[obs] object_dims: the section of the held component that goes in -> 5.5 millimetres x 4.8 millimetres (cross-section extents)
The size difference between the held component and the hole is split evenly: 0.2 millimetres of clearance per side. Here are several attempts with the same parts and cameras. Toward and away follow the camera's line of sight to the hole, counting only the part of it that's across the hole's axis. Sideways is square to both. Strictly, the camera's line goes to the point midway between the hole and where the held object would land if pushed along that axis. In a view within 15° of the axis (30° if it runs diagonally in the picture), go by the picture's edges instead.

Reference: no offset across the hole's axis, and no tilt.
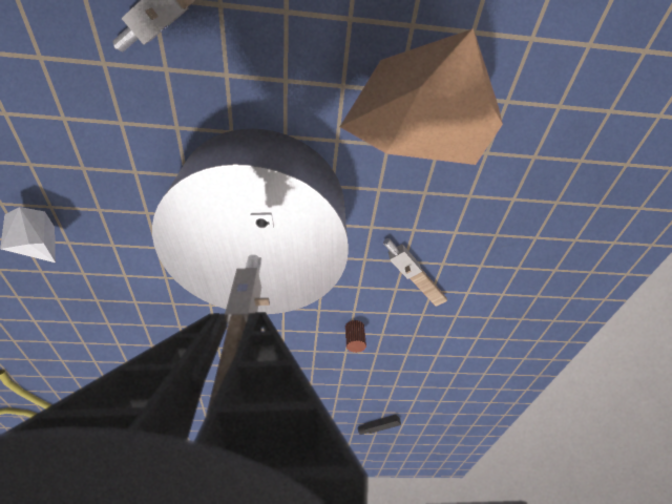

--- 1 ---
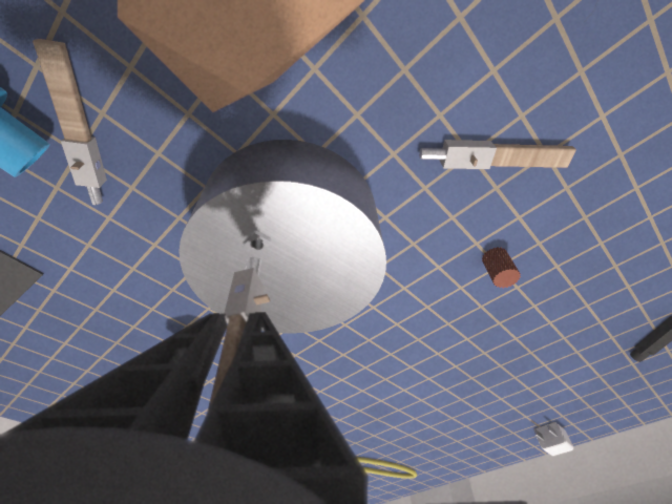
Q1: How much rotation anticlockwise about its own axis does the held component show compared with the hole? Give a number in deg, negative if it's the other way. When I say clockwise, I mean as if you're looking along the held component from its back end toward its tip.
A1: -36
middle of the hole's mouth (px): (256, 244)
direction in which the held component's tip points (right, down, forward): [-0.05, -0.62, 0.79]

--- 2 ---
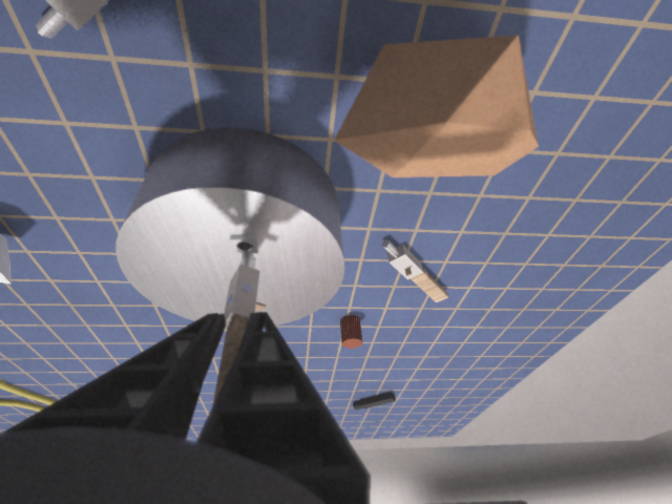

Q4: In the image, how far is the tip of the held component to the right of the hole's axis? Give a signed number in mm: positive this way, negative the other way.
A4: 2.0

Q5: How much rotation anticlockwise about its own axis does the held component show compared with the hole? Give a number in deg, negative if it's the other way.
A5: -32
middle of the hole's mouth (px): (244, 246)
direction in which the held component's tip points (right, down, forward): [-0.06, -0.69, 0.73]

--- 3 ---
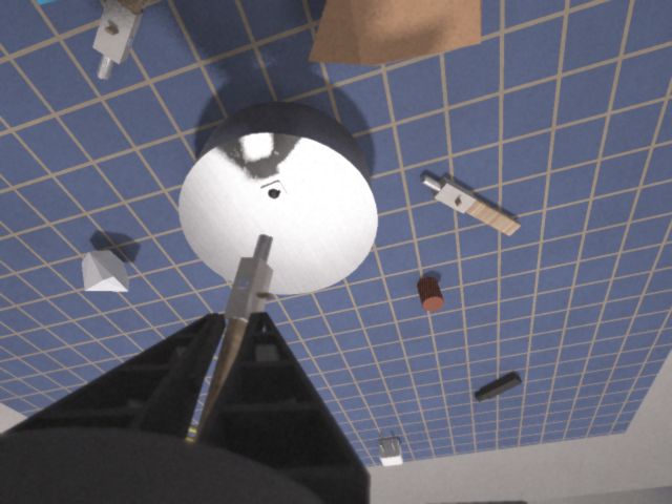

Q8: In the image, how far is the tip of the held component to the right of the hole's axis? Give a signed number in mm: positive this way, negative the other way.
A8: 0.0

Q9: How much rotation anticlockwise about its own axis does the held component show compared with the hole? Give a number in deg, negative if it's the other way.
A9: -6
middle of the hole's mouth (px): (273, 193)
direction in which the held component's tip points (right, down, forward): [0.15, -0.88, 0.44]

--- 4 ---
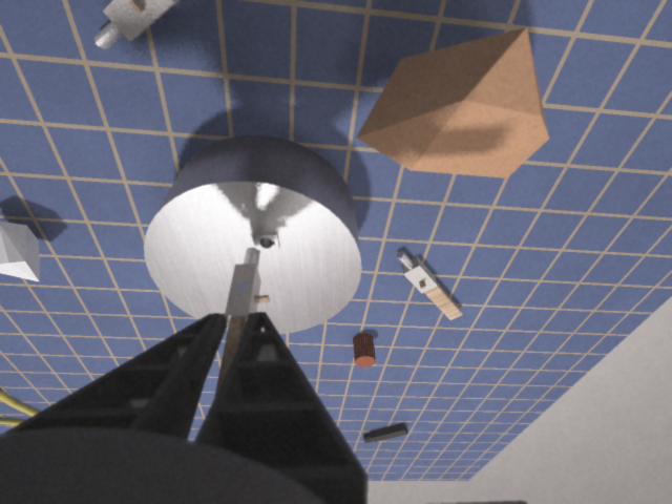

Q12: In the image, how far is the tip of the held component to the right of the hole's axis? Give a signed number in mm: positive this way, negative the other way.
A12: -4.5

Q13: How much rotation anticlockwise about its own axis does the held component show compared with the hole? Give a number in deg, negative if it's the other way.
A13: 0
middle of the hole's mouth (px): (266, 243)
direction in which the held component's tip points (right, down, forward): [-0.02, -0.74, 0.67]

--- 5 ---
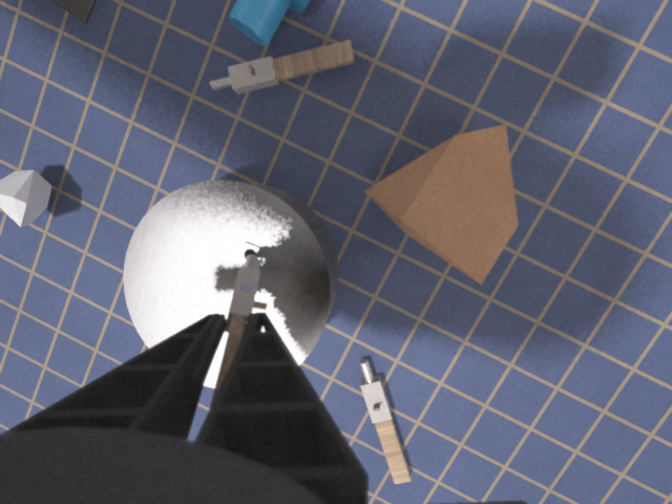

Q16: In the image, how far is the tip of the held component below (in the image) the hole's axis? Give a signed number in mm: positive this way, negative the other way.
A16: 1.7

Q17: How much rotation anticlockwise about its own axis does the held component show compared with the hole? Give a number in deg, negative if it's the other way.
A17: 0
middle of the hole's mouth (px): (250, 255)
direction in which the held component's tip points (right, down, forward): [-0.02, -0.65, 0.76]

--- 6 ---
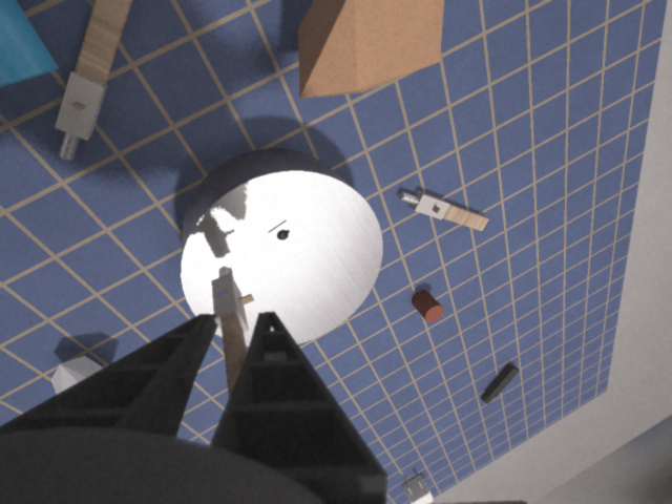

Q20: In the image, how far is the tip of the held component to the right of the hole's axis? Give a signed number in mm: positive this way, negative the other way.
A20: -26.3

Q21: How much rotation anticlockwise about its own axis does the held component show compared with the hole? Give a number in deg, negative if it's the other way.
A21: -14
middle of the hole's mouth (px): (282, 235)
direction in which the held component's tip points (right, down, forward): [-0.32, -0.51, 0.80]

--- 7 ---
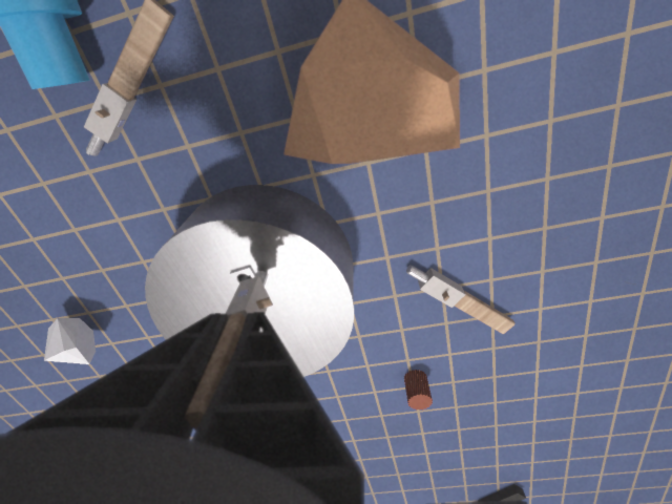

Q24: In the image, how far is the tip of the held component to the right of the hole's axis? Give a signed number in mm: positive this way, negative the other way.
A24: 6.0

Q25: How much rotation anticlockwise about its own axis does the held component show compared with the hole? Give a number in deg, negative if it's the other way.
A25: -1
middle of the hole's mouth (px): (243, 279)
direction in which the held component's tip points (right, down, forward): [0.02, -0.44, 0.90]
